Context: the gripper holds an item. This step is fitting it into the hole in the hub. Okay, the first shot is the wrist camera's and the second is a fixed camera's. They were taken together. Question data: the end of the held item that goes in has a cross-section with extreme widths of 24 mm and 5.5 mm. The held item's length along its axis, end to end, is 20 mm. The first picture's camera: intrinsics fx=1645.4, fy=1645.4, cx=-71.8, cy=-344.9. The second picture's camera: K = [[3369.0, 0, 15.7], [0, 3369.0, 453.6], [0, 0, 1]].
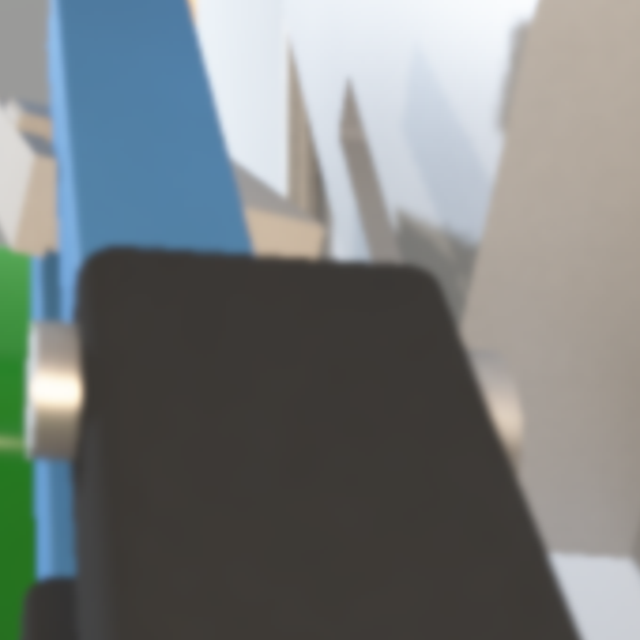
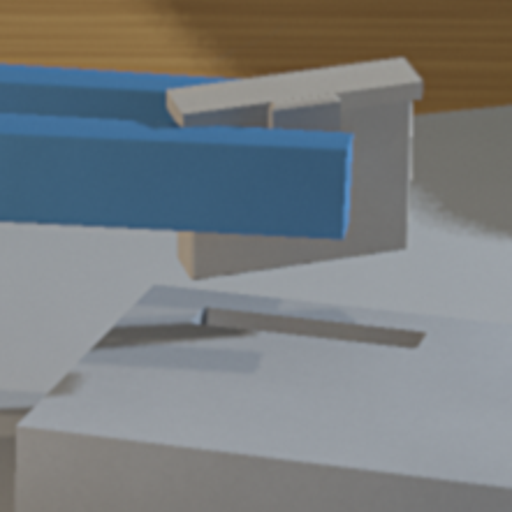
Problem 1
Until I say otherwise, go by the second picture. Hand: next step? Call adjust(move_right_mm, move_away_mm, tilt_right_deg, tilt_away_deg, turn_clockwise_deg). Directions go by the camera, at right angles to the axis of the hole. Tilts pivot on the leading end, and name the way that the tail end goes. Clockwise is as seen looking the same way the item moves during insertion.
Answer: adjust(1.9, -0.5, 2, 11, 31)
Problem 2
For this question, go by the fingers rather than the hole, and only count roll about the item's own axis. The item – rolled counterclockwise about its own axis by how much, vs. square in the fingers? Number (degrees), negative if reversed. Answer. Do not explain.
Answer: 23
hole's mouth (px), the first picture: (373, 213)
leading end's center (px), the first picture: (267, 226)
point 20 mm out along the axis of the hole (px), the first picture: (94, 194)
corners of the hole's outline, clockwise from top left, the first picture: (348, 71), (417, 312), (402, 382), (337, 133)
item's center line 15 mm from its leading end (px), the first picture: (63, 178)
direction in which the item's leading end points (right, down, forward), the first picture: [0.97, 0.24, 0.04]
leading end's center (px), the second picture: (293, 254)
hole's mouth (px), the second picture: (308, 327)
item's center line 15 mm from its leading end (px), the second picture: (294, 126)
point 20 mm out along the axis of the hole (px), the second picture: (317, 144)
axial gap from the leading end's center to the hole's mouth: 8 mm
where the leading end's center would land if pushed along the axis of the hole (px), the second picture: (289, 325)
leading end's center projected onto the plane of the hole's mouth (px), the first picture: (378, 234)
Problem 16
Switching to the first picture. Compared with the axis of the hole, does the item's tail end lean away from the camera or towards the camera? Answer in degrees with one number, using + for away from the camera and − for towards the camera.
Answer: -7
